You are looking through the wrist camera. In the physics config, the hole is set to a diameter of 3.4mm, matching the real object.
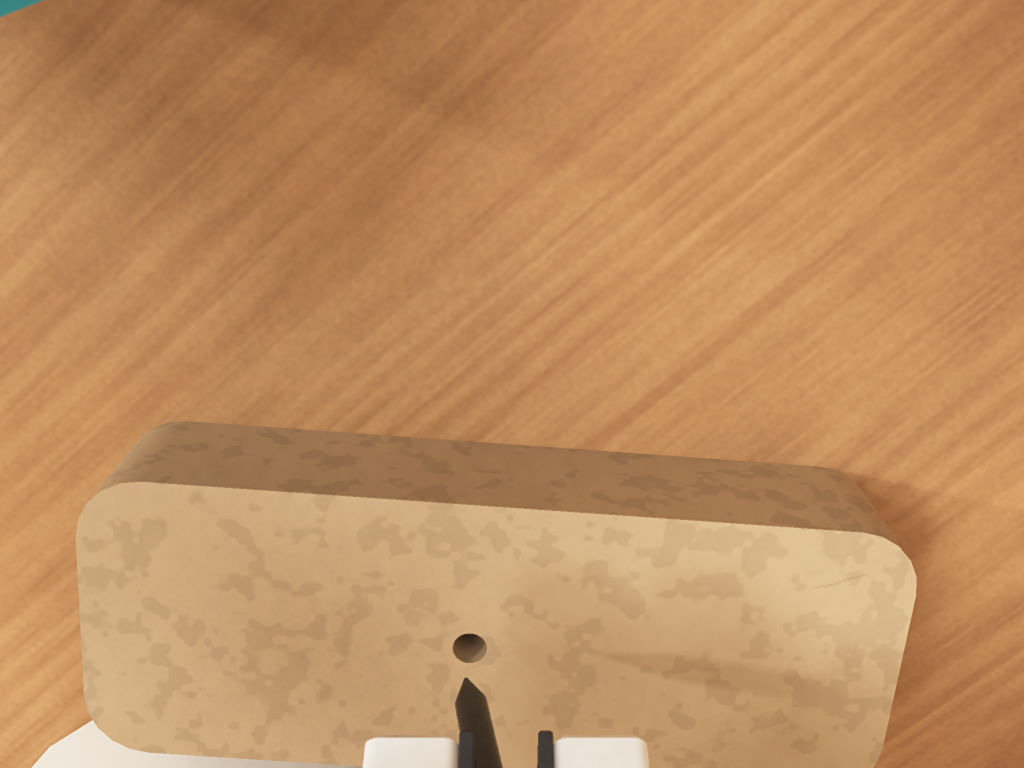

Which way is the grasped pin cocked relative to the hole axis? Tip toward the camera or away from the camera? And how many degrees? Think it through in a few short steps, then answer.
Tip at (465, 679)
10 mm back along its center line: (478, 740)
If it were straight, that would be at (461, 748)
The difference has a component of 8.4 px toward the camera
At about 10.16 px/mm, that's 8.4 / 10.16 = 0.8 mm
Its back end leans asin(0.8 / 10) = 5° that way, so its tip points away from the camera
Final answer: away, 5°

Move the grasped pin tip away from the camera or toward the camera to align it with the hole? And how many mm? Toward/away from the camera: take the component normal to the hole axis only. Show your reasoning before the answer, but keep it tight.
Tip at (465, 679), hole at (469, 648)
Gap along the axis ≈ 9.4 mm
Pushed straight in, it lands at (469, 624)
Its miss has a component of 23.5 px toward the camera
Scale that way ≈ 8.79 px/mm
Offset = 23.5 / 8.79 = 2.7 mm
Final answer: away, 2.7 mm

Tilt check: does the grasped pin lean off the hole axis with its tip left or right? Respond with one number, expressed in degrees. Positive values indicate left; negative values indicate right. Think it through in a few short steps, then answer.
Tip at (465, 679)
10 mm back along its center line: (478, 740)
If it were straight, that would be at (461, 748)
The difference has a component of 16.7 px right
At about 12.09 px/mm, that's 16.7 / 12.09 = 1.4 mm
Its back end leans asin(1.4 / 10) = 8° that way, so its tip points left
Final answer: 8
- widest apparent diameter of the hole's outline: 34 px
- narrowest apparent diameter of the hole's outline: 30 px
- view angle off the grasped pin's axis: 30°
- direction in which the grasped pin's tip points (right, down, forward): [-0.14, -0.26, 0.96]
